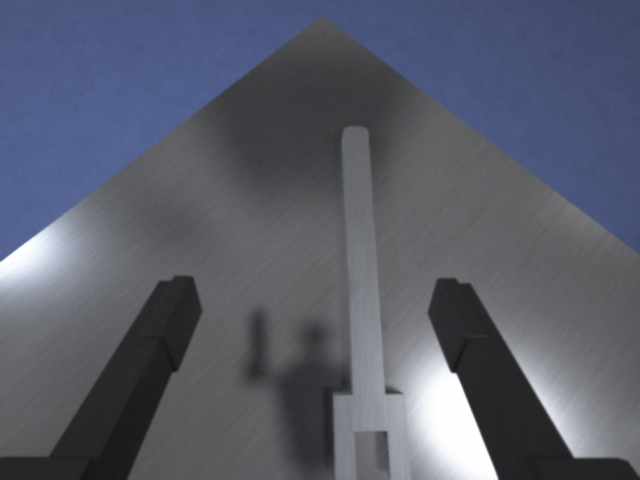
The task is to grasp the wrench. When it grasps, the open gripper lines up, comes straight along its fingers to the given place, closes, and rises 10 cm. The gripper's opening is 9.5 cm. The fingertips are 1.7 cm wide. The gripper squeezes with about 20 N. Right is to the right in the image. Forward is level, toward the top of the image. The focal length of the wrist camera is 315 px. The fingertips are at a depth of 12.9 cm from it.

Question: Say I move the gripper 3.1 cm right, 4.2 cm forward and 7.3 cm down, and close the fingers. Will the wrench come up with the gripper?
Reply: Yes.

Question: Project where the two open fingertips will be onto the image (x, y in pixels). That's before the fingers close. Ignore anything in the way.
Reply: [291, 243] and [433, 245]
